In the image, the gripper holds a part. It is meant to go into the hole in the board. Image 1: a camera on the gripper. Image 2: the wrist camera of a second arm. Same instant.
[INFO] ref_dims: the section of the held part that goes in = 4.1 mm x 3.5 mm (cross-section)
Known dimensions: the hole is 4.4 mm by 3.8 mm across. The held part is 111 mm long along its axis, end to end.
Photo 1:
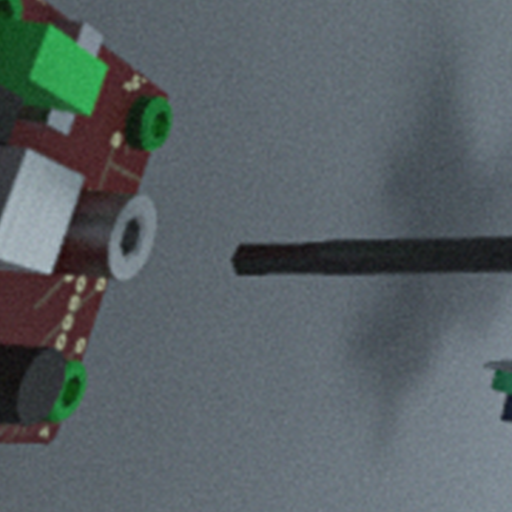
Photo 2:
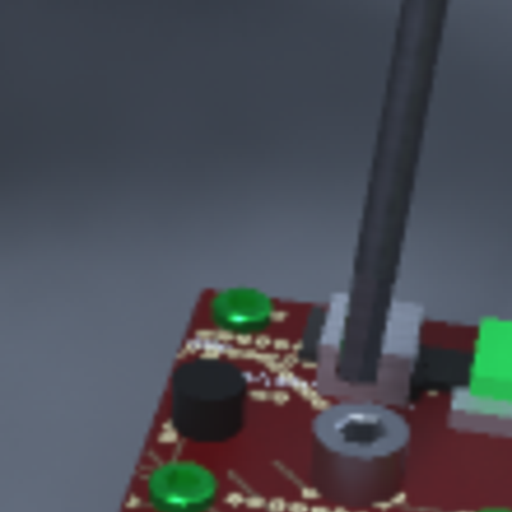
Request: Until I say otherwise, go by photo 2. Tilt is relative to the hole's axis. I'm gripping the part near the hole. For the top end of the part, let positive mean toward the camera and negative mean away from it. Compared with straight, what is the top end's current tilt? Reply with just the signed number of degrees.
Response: -21
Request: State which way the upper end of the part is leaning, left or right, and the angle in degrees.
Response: Right, 5 degrees
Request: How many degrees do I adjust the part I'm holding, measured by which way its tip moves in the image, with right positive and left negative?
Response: 5°
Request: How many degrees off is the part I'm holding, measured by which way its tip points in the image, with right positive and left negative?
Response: -5°
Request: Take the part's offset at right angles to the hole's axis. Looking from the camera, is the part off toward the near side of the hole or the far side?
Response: Near side
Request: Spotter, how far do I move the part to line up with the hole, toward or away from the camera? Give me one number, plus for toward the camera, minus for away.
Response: -4.7 mm
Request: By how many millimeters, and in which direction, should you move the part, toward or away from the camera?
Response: 4.7 mm away from the camera
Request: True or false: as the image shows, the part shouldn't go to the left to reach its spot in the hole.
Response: True
